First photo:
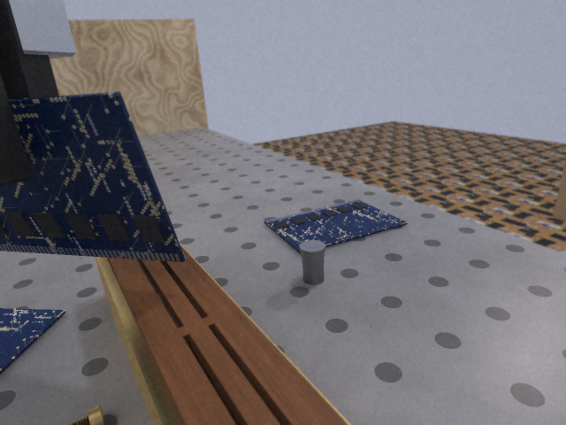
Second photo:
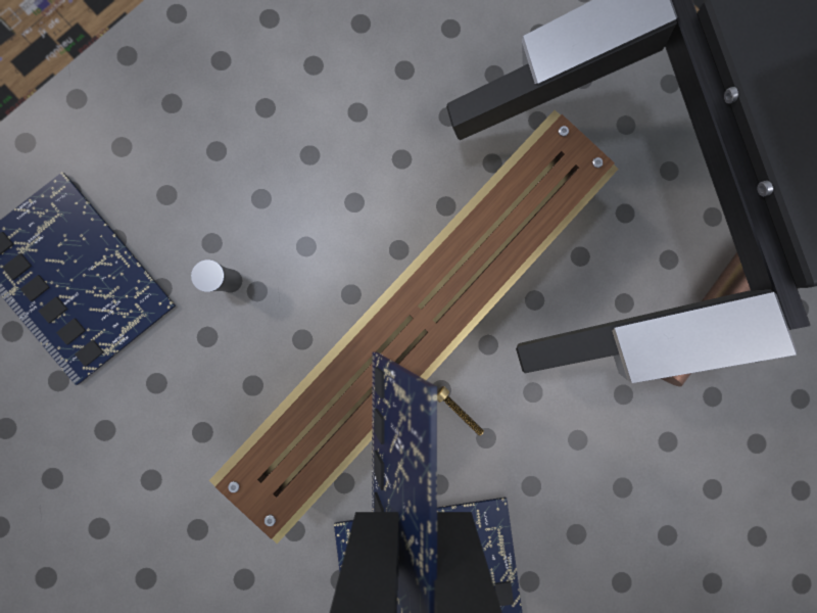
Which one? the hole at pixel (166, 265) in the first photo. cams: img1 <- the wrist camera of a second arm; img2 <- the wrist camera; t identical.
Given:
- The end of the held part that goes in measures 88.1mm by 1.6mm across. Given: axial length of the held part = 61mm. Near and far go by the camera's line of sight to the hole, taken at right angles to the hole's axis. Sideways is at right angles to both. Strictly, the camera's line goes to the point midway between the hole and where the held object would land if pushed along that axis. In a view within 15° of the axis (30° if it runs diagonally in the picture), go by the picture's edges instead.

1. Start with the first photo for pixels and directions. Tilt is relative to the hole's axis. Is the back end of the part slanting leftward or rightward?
It slants leftward.

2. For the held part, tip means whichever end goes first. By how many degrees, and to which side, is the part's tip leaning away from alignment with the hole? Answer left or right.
10 degrees, right

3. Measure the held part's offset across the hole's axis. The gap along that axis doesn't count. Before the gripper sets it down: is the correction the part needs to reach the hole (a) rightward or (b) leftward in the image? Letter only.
a

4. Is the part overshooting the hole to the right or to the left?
left

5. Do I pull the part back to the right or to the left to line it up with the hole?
right

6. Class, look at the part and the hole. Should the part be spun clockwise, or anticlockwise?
clockwise

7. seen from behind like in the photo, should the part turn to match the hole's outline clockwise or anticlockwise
clockwise

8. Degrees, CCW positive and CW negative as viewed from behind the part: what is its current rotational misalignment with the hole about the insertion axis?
43°

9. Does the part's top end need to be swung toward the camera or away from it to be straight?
The top end needs to be swung away from the camera.

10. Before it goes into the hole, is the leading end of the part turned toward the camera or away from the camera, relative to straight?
away

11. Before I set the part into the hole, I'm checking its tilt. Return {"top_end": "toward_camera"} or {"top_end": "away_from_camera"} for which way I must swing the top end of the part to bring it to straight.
{"top_end": "away_from_camera"}
